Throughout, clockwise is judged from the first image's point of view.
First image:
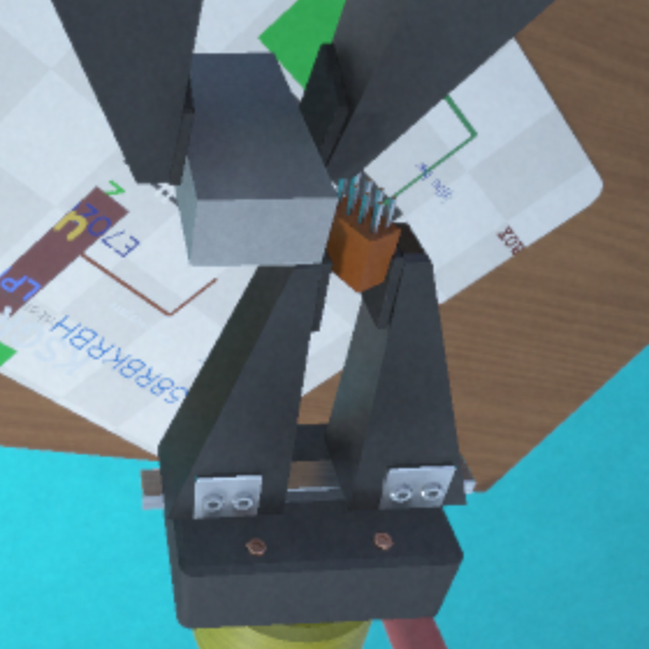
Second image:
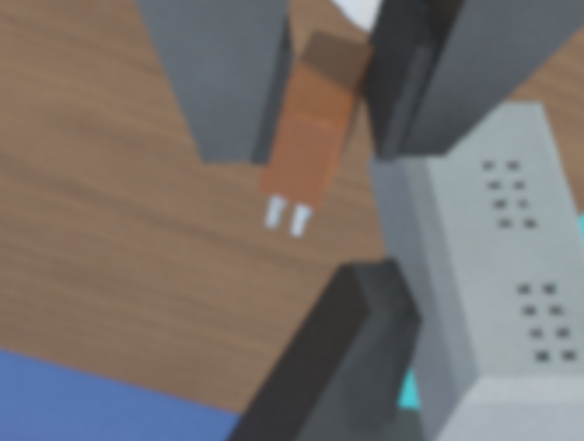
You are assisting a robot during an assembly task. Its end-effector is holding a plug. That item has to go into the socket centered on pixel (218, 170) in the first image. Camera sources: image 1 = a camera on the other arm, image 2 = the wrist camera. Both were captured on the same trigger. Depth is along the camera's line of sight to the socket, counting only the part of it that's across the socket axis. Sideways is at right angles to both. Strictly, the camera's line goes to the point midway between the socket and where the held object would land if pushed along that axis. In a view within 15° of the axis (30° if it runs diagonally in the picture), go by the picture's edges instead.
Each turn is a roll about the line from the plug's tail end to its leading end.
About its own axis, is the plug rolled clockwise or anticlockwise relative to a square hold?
anticlockwise

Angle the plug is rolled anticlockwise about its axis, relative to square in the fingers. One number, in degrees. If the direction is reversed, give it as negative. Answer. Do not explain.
26
